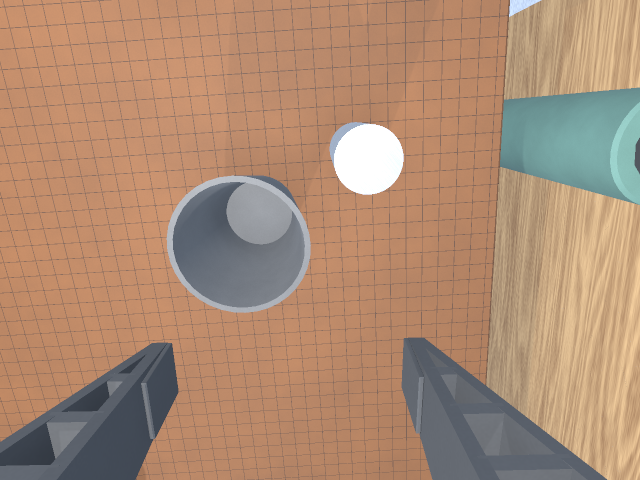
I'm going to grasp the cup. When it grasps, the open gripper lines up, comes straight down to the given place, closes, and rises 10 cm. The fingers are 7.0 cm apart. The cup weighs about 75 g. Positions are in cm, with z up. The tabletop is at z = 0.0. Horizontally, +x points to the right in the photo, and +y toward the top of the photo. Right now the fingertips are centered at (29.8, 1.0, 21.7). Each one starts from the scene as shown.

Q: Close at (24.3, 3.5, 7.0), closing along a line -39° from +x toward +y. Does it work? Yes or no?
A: Yes

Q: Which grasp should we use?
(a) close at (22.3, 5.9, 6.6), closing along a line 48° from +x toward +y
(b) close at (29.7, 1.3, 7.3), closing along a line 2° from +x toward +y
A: (b)

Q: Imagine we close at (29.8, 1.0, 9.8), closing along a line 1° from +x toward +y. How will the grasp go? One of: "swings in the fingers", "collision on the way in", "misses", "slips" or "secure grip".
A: misses

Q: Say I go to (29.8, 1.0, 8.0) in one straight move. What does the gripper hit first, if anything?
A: Nothing

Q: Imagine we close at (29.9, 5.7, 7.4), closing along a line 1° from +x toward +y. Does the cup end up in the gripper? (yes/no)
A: no

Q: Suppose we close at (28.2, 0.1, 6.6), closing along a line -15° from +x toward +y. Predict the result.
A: It's held firmly, and lifts cleanly.

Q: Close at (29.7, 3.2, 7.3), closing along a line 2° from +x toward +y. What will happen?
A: A finger hits the solid steel cylinder on the way in.

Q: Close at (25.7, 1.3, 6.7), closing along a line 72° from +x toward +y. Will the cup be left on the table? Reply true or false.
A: true
